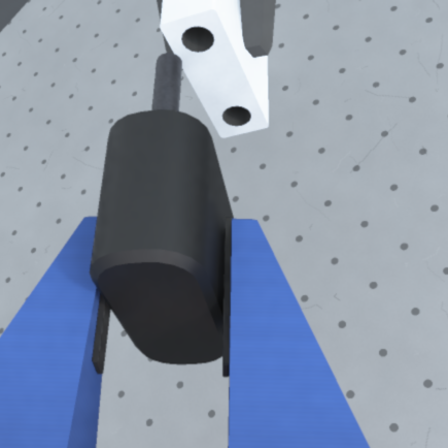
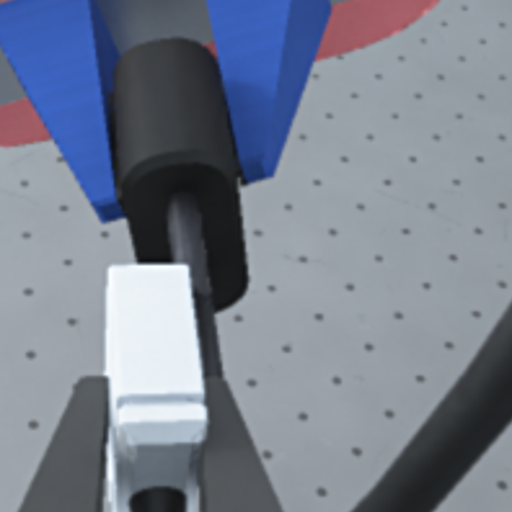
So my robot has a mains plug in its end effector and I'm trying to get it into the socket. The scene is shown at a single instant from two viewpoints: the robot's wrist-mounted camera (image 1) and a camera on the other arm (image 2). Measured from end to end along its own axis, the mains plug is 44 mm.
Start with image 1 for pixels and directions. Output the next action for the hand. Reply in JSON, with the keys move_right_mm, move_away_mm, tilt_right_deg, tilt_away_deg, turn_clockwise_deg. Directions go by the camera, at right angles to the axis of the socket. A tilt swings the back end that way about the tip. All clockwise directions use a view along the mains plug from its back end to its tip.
{"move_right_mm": 6.3, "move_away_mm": -5.2, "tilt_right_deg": 0, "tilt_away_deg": 0, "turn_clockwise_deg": -11}
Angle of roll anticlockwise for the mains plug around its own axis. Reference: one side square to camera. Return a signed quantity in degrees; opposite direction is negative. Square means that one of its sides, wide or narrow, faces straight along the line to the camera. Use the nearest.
15
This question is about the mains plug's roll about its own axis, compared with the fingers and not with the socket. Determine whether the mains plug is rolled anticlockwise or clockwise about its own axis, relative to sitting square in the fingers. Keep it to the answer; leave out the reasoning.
Anticlockwise
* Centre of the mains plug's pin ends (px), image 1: (181, 100)
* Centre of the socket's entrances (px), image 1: (218, 80)
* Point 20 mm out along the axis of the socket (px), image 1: (215, 171)
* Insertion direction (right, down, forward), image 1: [0.03, -0.85, 0.52]
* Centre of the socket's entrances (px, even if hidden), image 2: (143, 337)
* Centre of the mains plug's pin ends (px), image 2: (202, 345)
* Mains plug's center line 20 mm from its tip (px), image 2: (187, 234)
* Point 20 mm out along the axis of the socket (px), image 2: (133, 226)
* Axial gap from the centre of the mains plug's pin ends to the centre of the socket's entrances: 0 mm
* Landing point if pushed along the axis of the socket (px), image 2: (202, 346)
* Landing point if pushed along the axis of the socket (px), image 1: (182, 100)
